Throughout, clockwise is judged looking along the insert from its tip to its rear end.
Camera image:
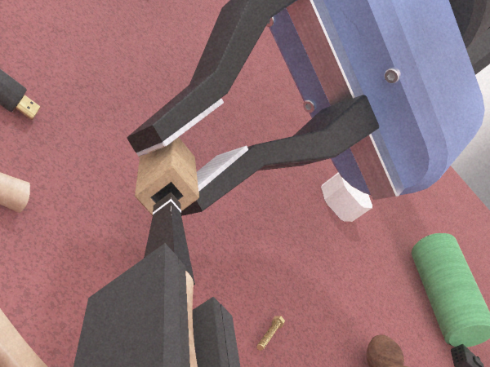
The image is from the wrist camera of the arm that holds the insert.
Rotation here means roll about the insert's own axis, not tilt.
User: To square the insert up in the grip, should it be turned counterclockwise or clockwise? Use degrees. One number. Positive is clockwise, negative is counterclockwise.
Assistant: 0
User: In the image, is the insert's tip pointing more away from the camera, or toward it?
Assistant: away
